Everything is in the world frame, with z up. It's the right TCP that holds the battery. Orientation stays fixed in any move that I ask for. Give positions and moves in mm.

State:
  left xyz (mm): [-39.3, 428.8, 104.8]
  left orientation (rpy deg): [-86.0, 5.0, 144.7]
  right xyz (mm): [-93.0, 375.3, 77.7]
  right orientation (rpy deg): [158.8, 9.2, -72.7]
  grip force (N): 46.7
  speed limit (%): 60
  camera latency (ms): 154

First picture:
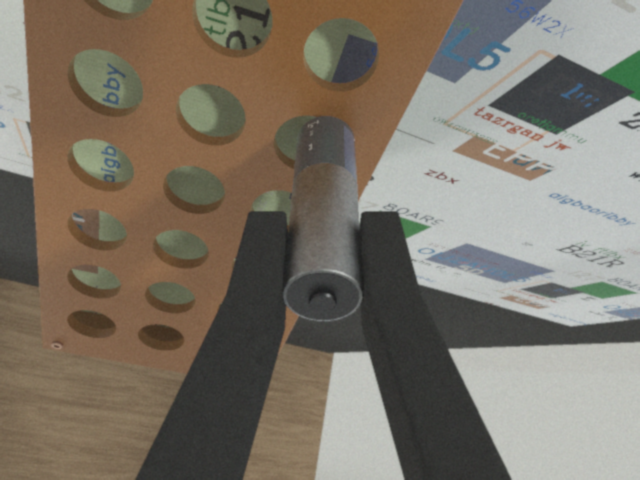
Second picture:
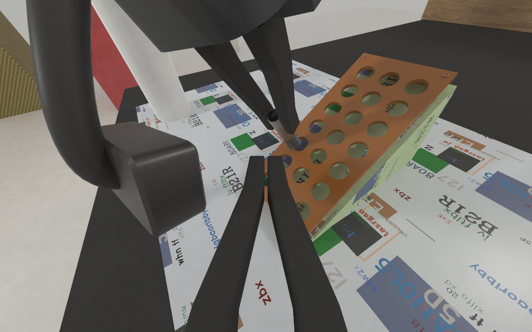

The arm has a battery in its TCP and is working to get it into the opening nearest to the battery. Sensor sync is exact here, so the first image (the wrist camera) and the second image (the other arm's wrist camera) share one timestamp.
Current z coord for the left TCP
104.8
